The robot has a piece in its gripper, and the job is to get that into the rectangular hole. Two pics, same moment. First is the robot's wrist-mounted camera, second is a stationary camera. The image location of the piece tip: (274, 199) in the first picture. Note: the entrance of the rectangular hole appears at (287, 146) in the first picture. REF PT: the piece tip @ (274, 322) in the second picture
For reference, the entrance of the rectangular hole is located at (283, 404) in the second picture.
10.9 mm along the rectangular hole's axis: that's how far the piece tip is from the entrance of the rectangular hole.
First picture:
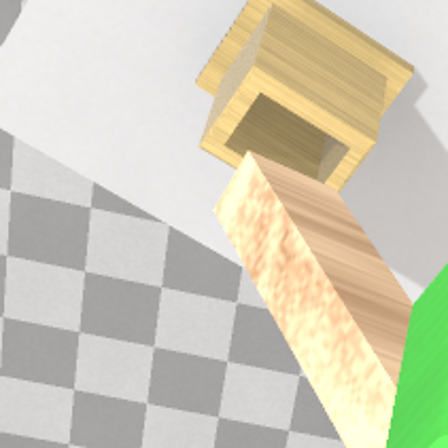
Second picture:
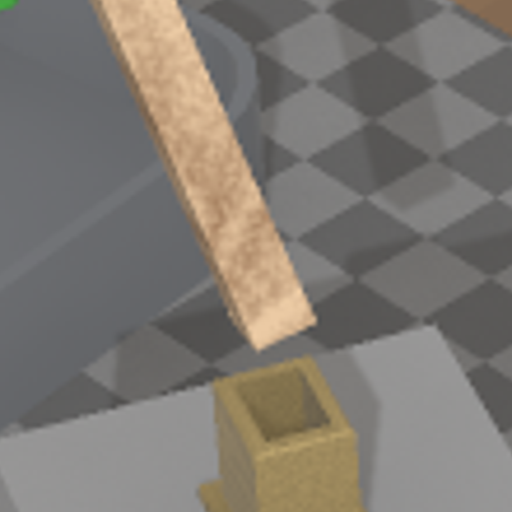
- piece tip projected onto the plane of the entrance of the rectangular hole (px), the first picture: (288, 145)
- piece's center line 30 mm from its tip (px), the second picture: (163, 70)
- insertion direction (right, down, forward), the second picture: [0.00, 0.82, 0.58]
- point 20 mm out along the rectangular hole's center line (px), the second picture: (271, 252)
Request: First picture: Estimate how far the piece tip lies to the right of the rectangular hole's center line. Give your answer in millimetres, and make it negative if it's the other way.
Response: +0.1
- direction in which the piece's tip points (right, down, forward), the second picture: [0.34, 0.87, 0.36]
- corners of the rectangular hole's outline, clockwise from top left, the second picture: (234, 384), (300, 367), (332, 424), (265, 442)
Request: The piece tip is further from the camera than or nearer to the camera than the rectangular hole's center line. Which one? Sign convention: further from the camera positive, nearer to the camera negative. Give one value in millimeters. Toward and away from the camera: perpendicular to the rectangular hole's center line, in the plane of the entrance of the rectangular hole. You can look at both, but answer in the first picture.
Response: -0.2
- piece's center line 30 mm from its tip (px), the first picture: (378, 366)
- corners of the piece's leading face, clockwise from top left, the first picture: (248, 150), (335, 188), (300, 245), (213, 209)
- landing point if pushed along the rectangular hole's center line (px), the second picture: (281, 404)
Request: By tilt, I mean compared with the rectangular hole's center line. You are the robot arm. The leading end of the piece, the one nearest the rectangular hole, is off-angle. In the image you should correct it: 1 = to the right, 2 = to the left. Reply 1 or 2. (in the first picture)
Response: 1
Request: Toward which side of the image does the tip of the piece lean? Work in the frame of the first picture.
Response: Left
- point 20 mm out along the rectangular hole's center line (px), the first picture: (261, 250)
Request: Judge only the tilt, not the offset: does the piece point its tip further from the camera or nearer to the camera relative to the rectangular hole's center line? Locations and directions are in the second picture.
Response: nearer
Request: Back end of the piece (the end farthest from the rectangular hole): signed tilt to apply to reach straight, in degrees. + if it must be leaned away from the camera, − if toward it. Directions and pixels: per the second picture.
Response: -15°
